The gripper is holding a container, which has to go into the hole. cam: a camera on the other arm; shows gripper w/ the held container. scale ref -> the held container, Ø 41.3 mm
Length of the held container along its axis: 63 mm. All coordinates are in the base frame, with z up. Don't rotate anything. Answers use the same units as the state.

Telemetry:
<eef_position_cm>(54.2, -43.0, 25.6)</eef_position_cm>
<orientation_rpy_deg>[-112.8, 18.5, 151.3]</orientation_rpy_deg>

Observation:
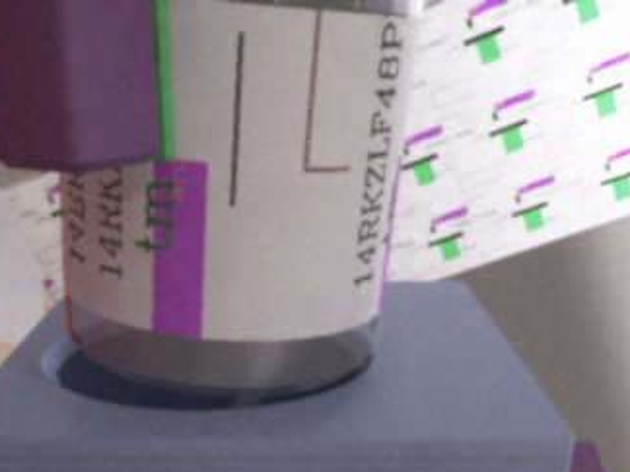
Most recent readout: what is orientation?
[-112.8, 18.5, 151.3]
